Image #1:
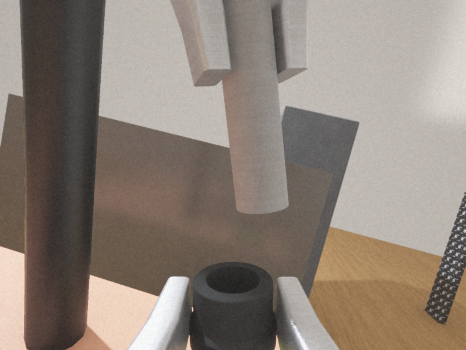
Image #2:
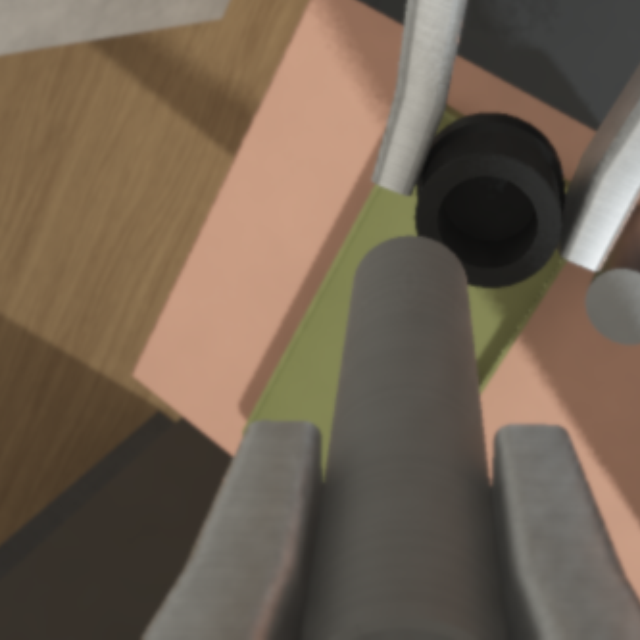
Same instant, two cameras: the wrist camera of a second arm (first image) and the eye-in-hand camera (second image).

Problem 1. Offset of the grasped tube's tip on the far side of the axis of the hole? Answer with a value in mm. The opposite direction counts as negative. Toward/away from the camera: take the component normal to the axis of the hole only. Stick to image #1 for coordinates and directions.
5.5

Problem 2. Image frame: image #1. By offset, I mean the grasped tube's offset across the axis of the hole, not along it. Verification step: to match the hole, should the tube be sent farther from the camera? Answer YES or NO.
NO

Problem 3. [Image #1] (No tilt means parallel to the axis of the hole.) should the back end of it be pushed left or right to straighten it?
right

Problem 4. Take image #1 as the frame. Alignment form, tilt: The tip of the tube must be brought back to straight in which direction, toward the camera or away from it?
The tip must be brought back 2° toward the camera.

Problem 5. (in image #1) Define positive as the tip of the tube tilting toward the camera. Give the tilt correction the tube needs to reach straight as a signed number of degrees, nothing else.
2
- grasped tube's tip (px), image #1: (262, 206)
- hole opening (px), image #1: (233, 278)
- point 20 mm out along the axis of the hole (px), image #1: (233, 225)
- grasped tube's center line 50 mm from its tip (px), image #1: (248, 70)
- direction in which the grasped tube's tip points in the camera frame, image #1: [0.11, 0.99, 0.12]
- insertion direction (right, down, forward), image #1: [0.00, 1.00, 0.09]
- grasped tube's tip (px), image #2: (410, 288)
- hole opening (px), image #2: (487, 222)
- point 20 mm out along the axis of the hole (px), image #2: (483, 271)
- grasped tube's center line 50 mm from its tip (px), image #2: (406, 515)
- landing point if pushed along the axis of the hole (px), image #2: (426, 222)
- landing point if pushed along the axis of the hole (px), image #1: (261, 272)

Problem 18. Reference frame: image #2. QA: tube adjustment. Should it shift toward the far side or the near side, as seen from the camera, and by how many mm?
Near side, 2.4 mm
